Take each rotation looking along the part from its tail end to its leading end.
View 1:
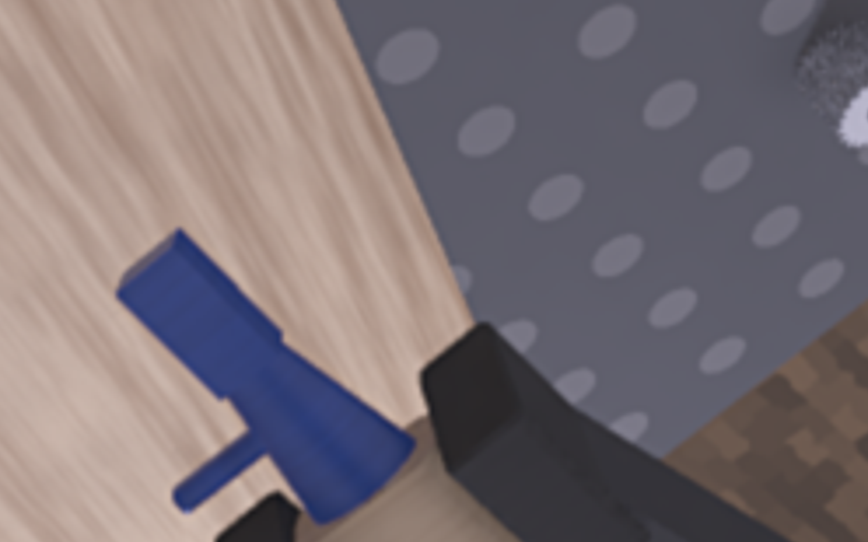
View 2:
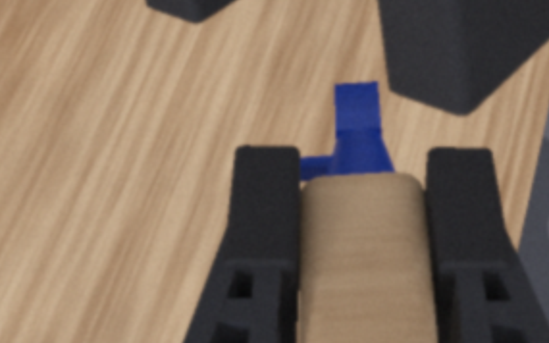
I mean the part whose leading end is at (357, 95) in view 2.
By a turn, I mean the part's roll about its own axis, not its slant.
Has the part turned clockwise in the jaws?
no
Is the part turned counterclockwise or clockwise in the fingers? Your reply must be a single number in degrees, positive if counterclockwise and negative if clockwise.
+5
